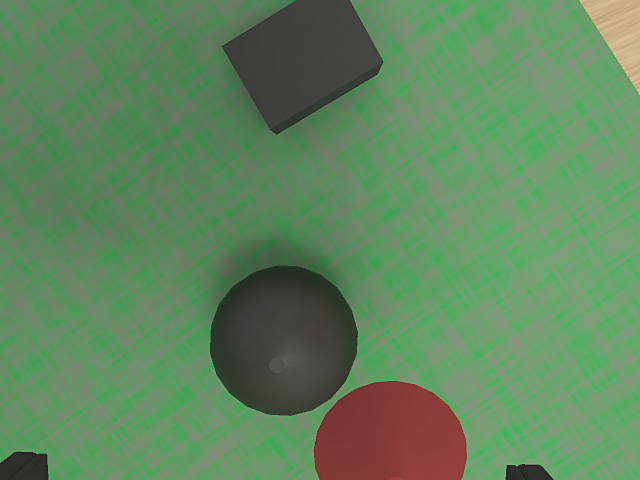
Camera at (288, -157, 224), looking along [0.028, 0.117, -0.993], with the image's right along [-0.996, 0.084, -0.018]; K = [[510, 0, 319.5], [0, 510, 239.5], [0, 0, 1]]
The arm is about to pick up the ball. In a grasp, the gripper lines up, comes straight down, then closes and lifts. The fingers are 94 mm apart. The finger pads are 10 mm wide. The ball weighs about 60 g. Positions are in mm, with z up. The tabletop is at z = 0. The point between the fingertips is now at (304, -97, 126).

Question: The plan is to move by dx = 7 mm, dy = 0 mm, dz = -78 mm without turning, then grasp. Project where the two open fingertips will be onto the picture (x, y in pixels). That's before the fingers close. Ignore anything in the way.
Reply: (148, 352) and (410, 357)

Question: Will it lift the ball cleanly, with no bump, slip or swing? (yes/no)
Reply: no

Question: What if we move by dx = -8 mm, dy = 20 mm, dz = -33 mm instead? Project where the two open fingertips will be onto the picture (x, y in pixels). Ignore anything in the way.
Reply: (152, 470) and (494, 478)

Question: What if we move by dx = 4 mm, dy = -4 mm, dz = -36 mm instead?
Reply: (102, 388) and (443, 396)

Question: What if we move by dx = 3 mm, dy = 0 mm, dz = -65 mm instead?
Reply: (146, 363) and (428, 369)

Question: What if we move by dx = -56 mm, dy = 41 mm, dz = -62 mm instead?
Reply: (333, 471) and (616, 479)

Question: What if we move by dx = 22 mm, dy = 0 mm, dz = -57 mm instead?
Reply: (77, 376) and (372, 383)

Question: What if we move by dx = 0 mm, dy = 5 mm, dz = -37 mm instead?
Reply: (123, 414) and (459, 422)
